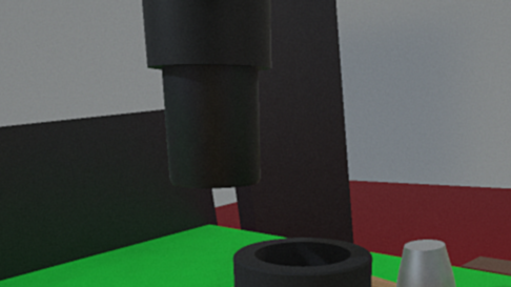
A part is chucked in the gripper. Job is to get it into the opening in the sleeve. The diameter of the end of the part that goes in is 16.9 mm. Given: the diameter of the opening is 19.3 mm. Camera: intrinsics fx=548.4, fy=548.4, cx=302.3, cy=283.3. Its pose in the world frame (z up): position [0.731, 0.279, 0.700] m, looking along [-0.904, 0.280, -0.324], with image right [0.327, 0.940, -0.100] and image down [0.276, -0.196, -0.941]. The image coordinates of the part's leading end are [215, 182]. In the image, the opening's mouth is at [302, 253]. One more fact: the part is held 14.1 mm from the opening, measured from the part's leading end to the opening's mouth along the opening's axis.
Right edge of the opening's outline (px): [350, 252]
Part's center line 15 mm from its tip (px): [211, 98]
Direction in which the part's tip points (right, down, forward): [0.00, 0.95, 0.31]
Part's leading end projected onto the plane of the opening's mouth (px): [219, 255]
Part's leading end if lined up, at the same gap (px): [302, 181]

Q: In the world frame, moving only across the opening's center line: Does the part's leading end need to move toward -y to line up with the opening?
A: No

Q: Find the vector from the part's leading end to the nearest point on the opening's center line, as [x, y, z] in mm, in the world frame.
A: [4.0, 15.8, -1.7]

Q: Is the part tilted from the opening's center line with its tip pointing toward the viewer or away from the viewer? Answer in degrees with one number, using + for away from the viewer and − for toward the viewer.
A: 0

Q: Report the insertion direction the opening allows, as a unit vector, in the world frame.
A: [-0.02, -0.10, -0.99]

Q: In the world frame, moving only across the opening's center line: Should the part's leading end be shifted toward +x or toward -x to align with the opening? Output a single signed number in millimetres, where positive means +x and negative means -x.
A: 4

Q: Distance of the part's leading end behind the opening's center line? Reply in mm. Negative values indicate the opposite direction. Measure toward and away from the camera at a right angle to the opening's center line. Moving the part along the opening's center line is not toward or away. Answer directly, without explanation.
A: 0
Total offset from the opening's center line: 16 mm
